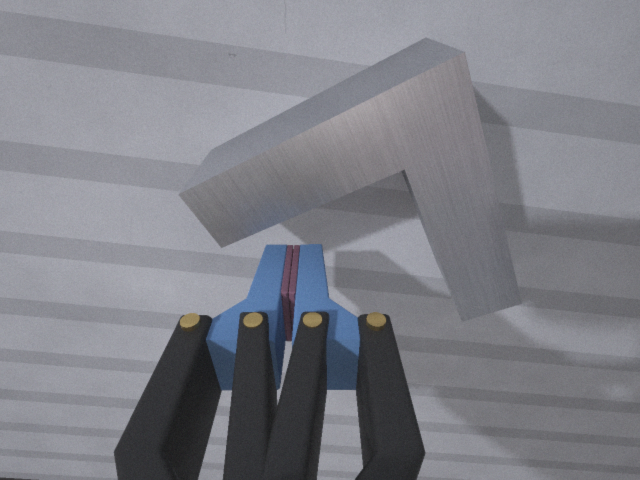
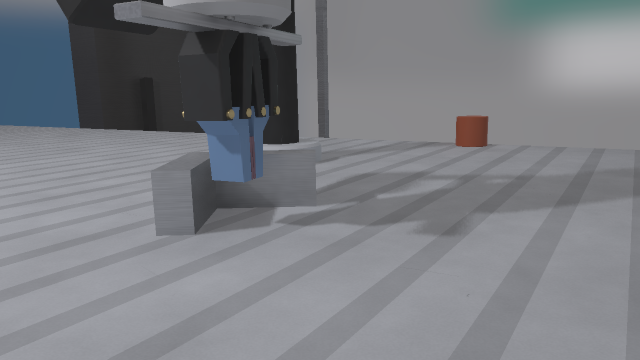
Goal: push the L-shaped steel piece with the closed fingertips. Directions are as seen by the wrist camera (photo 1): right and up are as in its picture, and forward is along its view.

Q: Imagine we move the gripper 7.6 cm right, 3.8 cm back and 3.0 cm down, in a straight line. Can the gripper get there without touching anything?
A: Yes

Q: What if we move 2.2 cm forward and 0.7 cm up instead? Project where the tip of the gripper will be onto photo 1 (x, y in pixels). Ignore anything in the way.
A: (299, 246)

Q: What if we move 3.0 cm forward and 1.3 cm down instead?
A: (300, 292)
